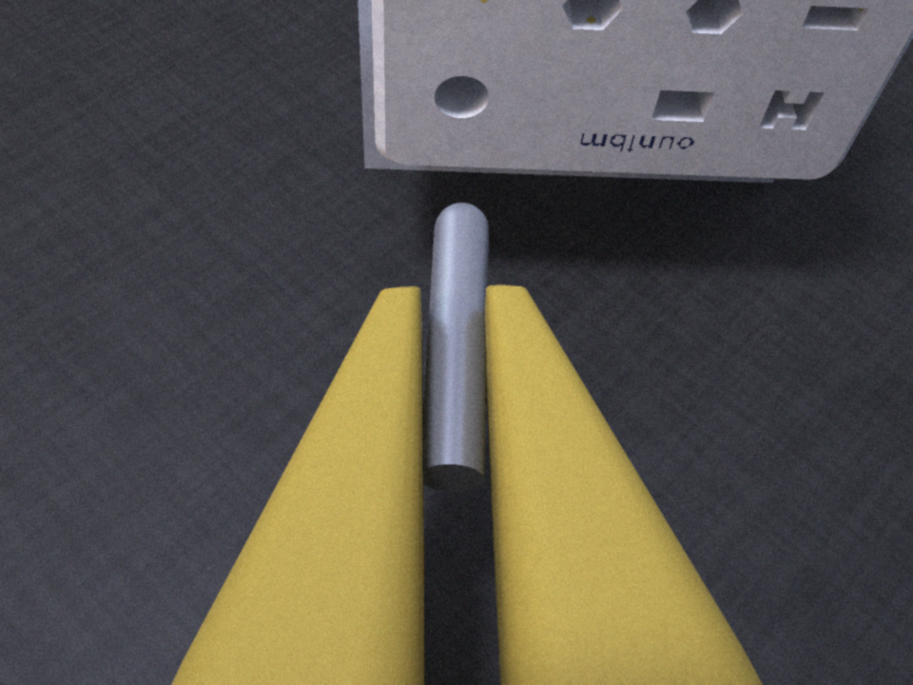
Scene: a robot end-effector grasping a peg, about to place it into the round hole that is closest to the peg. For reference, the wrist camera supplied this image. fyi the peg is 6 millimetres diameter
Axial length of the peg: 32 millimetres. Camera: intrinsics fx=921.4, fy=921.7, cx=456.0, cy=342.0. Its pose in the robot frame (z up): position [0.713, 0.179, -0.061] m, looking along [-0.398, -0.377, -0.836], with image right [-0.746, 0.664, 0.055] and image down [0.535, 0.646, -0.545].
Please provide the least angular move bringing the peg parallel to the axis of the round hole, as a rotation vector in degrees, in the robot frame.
[0, 0, 2]
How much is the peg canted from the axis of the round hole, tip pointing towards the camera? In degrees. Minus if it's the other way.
-0.3
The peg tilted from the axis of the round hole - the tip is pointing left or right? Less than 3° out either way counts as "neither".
neither
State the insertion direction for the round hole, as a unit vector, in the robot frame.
[-0.66, -0.75, 0.00]
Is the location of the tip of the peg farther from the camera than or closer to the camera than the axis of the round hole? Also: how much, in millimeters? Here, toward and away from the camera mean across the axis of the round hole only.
farther, 1.6 mm
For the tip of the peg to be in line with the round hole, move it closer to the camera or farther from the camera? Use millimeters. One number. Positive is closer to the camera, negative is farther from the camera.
1.6
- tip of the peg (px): (462, 210)
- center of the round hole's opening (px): (461, 97)
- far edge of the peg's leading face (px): (462, 218)
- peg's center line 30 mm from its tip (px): (452, 455)
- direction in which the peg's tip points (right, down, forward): [0.03, -0.84, 0.55]
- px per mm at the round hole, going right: 8.4
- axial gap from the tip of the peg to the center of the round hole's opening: 16.2 mm
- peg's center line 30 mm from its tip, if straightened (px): (464, 455)
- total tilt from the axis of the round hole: 2.2°
